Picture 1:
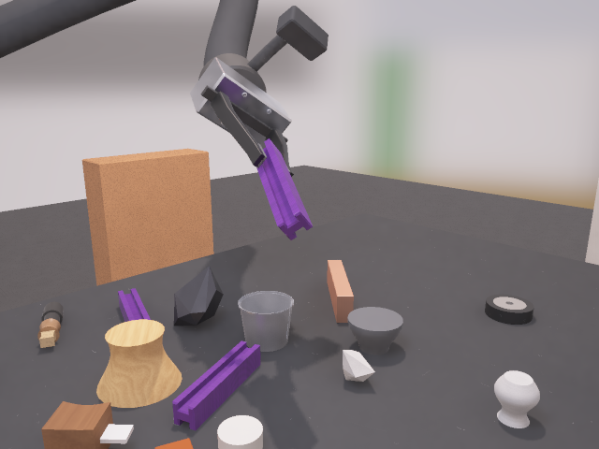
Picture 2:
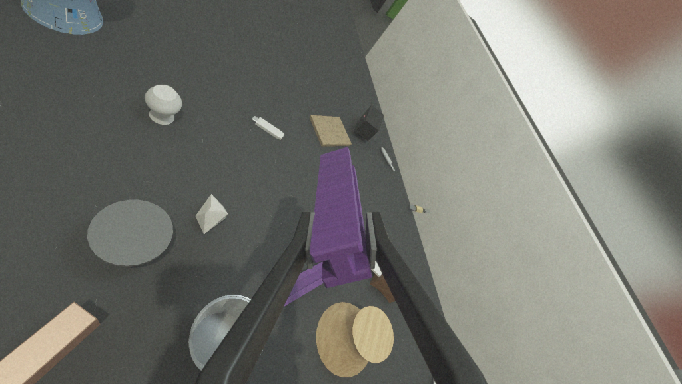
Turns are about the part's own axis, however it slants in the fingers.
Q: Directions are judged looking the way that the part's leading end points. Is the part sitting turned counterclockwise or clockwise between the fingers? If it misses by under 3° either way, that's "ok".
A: Counterclockwise
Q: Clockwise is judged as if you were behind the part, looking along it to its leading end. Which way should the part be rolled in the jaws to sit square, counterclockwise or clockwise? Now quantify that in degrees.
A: Clockwise, 17°
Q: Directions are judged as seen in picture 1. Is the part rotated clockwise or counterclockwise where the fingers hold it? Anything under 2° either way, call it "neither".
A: Clockwise
